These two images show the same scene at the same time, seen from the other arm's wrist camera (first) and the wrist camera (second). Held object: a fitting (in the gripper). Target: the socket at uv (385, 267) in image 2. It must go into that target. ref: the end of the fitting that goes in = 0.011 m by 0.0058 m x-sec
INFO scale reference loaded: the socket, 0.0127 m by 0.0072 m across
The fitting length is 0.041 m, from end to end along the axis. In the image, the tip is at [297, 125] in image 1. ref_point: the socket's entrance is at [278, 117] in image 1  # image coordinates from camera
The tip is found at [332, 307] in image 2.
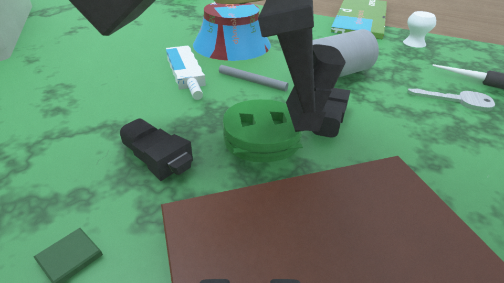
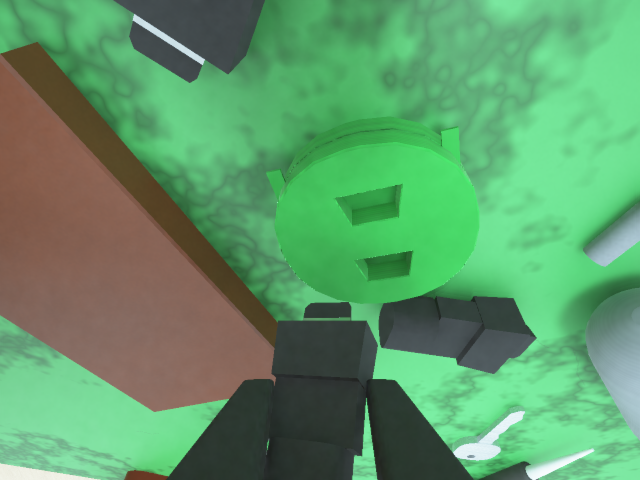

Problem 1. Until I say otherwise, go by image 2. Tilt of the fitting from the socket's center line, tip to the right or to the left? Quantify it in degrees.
Right, 6 degrees

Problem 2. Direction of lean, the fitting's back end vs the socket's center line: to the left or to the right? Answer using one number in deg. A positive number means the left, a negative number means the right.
6

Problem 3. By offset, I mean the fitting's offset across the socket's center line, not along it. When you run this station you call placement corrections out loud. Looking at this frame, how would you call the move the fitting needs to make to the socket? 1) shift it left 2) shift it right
2

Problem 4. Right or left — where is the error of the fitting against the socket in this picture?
Left

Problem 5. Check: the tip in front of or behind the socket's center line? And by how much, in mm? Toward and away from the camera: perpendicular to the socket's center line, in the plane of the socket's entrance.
Behind, 9.0 mm

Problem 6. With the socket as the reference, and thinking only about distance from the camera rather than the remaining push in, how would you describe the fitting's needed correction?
Closer to the camera

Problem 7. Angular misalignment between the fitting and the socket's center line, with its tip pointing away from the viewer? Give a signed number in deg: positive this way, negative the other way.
-11
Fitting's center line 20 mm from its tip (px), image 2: [319, 397]
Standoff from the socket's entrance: 3.7 mm
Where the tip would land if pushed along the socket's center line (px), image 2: [333, 295]
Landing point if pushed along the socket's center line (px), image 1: [297, 131]

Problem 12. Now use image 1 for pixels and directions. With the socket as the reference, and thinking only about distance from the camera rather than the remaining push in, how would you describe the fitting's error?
Closer to the camera than the target

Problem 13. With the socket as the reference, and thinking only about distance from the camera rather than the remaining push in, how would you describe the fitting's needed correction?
Further from the camera
